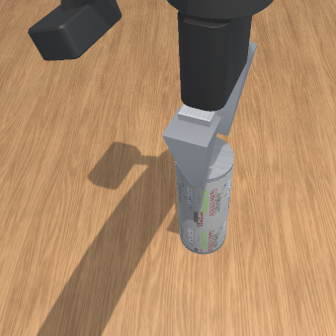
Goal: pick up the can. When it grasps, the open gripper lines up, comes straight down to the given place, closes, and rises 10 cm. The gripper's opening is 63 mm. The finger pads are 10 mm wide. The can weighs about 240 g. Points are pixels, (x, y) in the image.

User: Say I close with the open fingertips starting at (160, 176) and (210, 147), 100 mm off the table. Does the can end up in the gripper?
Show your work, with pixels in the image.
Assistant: Way in: clear.
The fingers overlap it by 34 mm from their tips.
They meet a corner or a slope.
That's too steep for friction to hold.
Answer: No.
